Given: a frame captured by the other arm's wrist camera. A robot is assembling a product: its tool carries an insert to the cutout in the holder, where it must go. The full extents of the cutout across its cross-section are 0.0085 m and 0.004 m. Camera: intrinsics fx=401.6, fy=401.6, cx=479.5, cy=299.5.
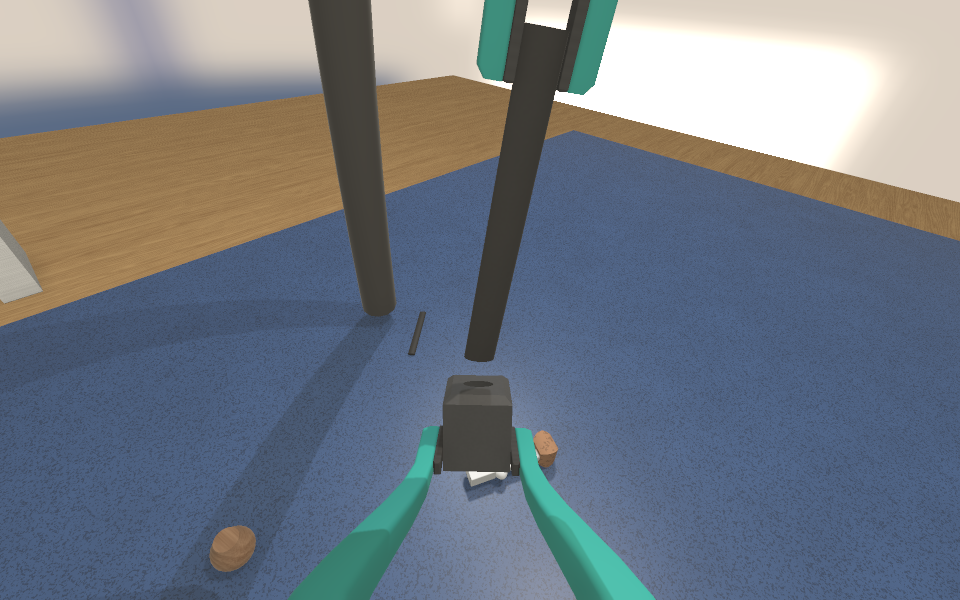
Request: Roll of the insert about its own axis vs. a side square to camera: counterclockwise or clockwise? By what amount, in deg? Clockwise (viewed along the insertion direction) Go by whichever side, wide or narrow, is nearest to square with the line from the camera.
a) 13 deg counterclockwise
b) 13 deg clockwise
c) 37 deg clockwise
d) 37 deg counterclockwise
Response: a

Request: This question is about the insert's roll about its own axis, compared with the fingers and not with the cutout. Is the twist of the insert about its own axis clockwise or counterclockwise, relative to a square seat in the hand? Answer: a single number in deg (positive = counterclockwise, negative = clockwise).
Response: 0

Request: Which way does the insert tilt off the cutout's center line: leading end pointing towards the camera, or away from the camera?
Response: Away

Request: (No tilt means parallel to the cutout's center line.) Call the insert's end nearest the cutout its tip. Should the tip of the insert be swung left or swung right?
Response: It should be swung right.

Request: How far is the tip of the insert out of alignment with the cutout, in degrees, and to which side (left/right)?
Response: 8 degrees, left

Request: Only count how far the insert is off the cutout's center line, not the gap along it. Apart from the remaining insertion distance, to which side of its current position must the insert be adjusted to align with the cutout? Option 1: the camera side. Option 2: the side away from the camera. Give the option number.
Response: 2

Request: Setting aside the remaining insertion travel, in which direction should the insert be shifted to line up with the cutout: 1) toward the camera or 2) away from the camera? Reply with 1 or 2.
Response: 2
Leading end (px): (479, 357)
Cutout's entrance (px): (478, 383)
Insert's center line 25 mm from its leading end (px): (495, 279)
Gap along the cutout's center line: 9.0 mm
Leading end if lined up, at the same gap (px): (478, 354)
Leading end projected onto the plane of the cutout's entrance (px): (478, 387)
